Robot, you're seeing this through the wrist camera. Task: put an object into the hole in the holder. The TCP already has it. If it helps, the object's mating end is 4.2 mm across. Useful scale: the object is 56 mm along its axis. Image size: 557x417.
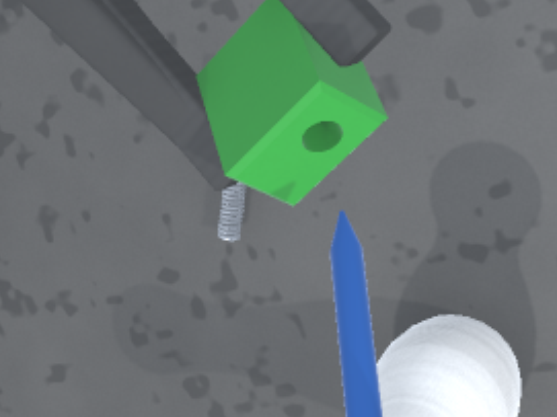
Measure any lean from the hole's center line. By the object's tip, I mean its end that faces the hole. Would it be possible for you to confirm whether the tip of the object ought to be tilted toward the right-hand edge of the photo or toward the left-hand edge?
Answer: It ought to be tilted toward the left-hand edge.
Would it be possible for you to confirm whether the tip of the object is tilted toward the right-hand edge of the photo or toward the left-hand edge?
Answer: It is tilted toward the right-hand edge.
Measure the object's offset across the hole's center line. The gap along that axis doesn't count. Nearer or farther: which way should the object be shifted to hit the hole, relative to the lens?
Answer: Nearer
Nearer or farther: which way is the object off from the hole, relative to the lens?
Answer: Farther
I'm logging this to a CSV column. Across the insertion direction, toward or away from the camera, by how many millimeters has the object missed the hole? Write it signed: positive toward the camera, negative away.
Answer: -2.8
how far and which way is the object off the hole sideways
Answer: 1.2 mm left
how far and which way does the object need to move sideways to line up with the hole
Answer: 1.2 mm right
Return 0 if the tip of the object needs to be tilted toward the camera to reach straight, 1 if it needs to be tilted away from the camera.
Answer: 1
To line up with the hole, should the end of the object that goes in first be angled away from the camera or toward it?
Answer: away
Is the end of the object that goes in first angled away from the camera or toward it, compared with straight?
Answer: toward
